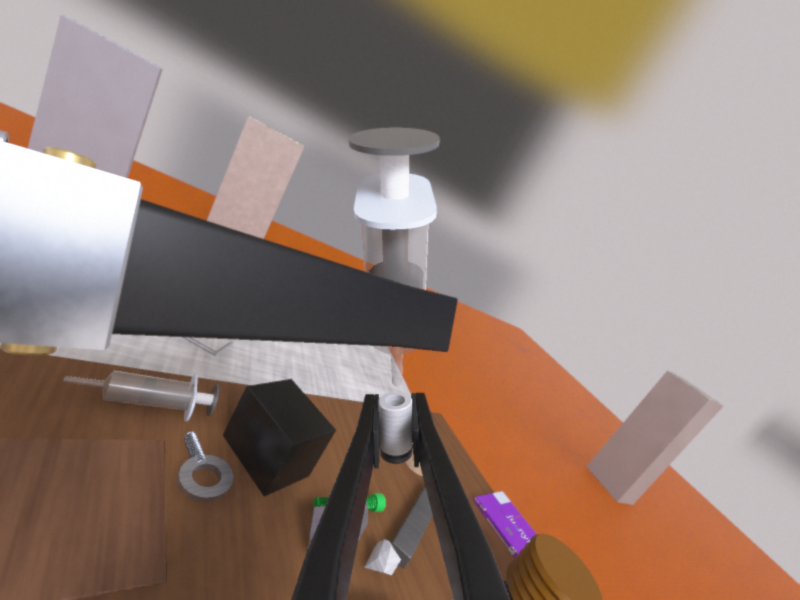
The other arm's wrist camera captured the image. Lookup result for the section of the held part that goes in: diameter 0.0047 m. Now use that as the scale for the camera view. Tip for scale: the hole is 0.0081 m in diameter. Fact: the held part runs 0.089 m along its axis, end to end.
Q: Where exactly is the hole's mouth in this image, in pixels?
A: [395, 400]
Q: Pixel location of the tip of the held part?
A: [397, 382]
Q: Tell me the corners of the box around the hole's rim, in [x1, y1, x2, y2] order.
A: [385, 394, 405, 406]
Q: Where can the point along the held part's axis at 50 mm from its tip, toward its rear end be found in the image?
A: [395, 269]
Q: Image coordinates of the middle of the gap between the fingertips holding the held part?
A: [415, 317]
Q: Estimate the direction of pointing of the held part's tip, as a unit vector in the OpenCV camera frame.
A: [0.00, 0.82, 0.57]
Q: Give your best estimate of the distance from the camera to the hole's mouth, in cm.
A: 16.2 cm
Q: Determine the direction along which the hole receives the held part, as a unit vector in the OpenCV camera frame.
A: [0.02, 0.94, 0.33]
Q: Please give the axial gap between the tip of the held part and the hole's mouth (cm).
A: 0.97 cm
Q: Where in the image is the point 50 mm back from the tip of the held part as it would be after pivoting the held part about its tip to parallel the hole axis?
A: [394, 254]
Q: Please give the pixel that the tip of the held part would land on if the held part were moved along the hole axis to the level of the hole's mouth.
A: [397, 404]
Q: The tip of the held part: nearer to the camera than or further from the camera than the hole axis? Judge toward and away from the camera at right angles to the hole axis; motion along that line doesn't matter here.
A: Nearer
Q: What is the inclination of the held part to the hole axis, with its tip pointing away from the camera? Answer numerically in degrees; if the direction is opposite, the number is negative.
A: 15
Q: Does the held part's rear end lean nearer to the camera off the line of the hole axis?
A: Yes
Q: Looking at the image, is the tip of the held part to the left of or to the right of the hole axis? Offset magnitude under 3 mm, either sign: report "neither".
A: neither
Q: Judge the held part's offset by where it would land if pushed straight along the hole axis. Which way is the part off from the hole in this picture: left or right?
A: right
